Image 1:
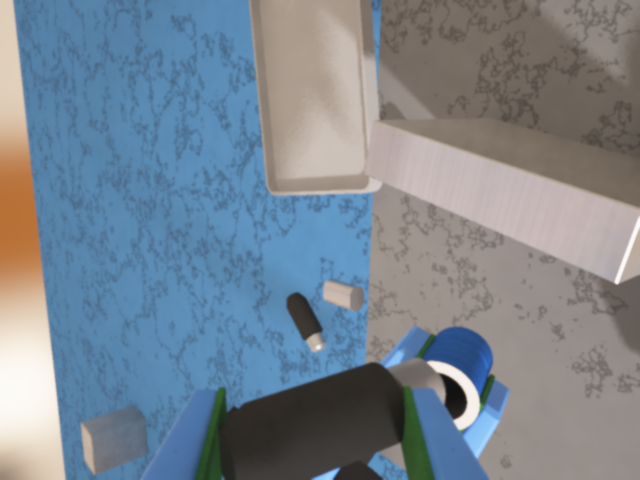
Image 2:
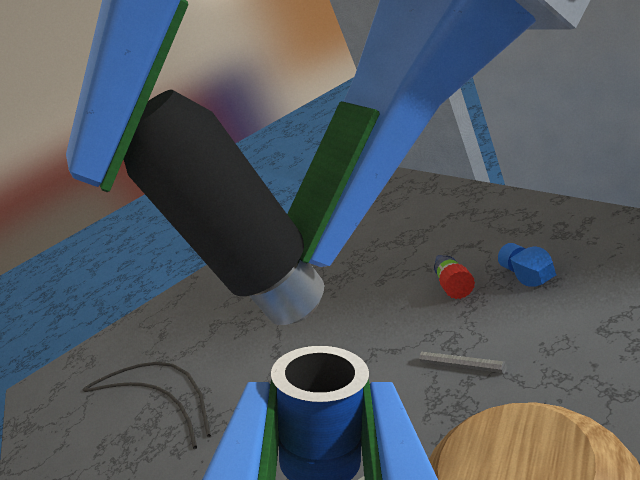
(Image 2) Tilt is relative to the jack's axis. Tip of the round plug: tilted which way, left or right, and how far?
30° to the right

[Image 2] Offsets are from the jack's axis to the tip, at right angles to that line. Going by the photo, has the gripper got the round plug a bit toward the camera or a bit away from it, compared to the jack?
A bit away from the camera, 9.6 mm.

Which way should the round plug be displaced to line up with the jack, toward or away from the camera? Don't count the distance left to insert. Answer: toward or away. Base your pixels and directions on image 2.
toward

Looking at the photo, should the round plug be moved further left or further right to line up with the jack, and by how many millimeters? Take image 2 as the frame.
Further right, 4.0 mm

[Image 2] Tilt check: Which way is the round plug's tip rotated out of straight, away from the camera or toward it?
The tip is rotated 15° away from the camera.

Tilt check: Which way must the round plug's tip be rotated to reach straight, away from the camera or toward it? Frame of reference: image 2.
The tip must be rotated 15° toward the camera.
